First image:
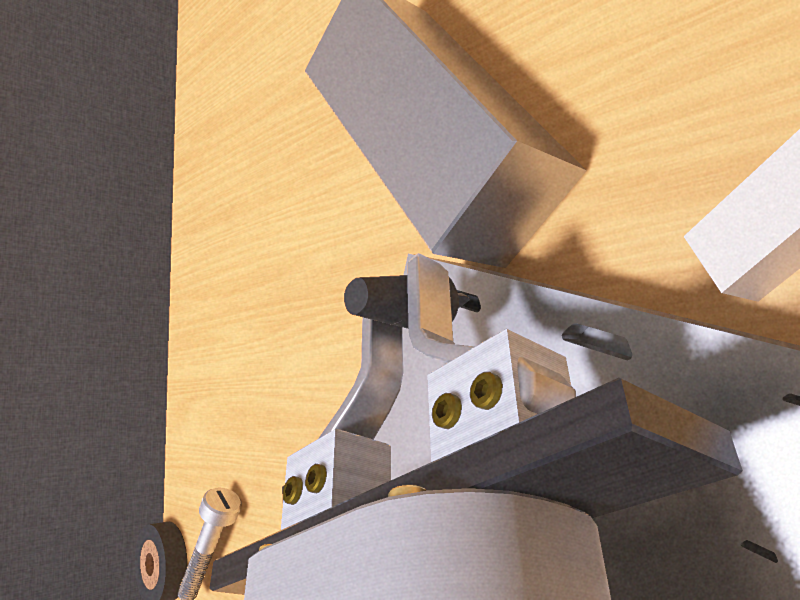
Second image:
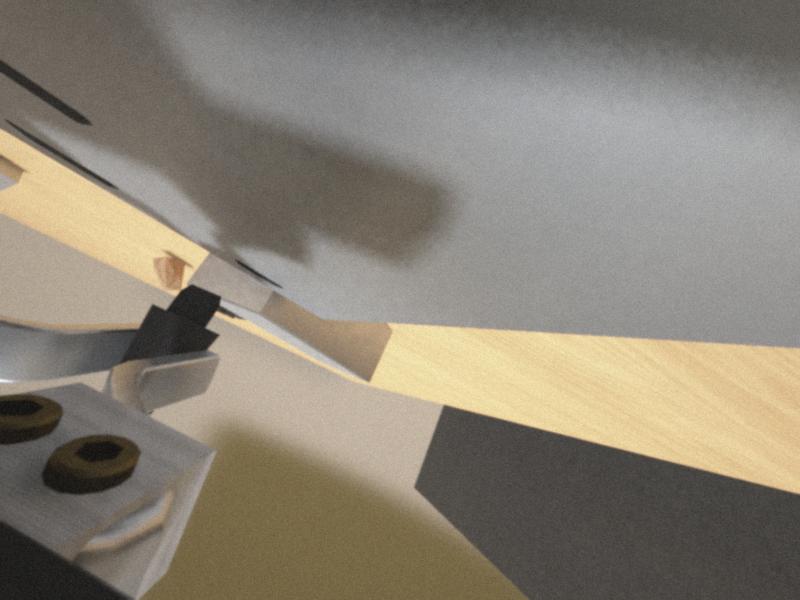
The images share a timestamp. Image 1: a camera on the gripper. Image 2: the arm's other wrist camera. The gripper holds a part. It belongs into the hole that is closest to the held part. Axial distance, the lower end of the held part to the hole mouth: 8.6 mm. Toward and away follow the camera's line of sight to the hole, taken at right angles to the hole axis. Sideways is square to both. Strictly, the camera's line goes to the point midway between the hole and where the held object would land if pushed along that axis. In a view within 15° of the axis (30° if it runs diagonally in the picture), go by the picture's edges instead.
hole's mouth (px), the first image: (462, 299)
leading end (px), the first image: (457, 306)
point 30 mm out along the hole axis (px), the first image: (362, 287)
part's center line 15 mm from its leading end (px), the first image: (406, 301)
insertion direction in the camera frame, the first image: [0.72, 0.08, 0.69]
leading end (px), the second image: (208, 291)
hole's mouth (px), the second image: (259, 274)
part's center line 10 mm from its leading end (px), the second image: (177, 334)
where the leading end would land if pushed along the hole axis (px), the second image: (231, 257)
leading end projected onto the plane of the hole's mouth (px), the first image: (483, 308)

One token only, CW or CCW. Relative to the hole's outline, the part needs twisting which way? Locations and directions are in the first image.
CW

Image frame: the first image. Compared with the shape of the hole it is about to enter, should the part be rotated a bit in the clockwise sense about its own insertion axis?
Yes

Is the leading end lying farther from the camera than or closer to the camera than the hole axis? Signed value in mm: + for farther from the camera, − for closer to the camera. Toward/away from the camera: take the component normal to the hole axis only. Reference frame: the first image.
-6.4

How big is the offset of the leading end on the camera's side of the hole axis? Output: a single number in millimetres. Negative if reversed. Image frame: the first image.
+6.4

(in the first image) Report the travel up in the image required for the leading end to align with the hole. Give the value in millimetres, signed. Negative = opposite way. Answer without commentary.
+1.5

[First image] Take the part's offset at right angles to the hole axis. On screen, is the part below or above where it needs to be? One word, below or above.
below

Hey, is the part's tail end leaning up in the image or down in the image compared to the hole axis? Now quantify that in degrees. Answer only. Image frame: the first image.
1° down

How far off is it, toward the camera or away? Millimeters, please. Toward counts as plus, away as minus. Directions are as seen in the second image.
+1.3 mm
